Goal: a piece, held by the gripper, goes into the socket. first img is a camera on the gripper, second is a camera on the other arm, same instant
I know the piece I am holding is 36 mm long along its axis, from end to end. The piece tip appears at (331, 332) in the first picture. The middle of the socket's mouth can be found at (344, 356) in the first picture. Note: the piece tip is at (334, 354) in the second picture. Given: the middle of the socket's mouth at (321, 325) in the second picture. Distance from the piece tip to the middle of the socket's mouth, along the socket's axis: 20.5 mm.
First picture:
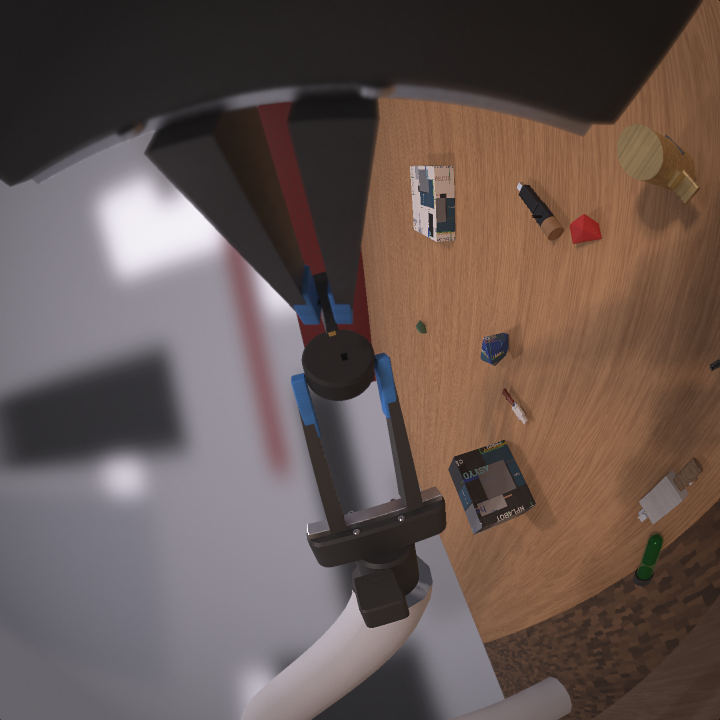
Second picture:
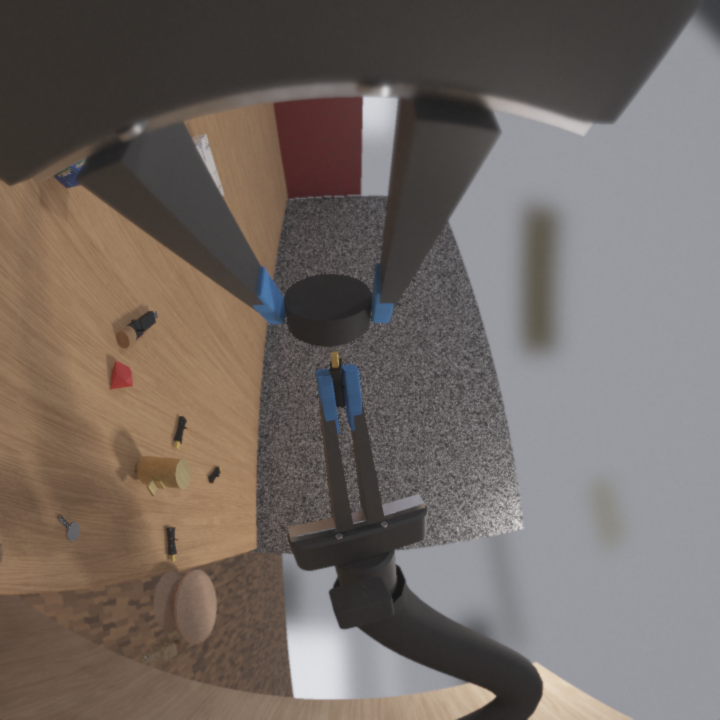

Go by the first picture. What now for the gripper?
Swing the piece's rear end 2.8° right and 5.6° away from the camera, pivoting on its tip. Roll it 2.2° clockwise, as seen from its rear end. Move the piece 6 mm right. Then push it straight in.
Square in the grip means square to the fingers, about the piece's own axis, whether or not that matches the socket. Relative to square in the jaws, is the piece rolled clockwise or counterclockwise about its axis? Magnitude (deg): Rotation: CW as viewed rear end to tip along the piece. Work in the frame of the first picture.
Hard to tell from this view: probably between 6.0° clockwise and 31.0° counterclockwise. I'd look again from closer, or from another side.
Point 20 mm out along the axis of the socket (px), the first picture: (343, 332)
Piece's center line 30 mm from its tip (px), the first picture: (323, 291)
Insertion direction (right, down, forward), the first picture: [0.01, 0.60, 0.80]
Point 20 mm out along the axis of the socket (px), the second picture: (323, 354)
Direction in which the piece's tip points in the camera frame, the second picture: [-0.04, -0.78, -0.62]
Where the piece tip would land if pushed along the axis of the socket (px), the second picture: (333, 323)
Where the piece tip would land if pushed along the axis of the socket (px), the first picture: (334, 357)
